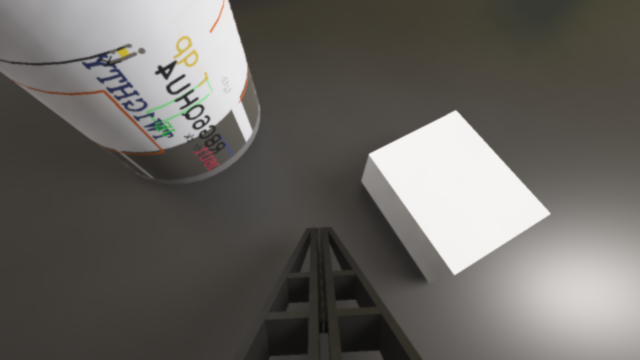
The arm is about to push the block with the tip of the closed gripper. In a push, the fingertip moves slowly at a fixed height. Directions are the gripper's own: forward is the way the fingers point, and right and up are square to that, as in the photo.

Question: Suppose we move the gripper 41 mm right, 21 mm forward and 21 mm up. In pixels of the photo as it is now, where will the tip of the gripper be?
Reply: [414, 157]

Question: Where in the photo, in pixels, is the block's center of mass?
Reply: [442, 195]

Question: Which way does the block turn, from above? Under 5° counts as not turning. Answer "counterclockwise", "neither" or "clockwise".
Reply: clockwise

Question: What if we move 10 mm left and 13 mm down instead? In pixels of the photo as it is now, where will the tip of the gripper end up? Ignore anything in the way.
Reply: [295, 261]
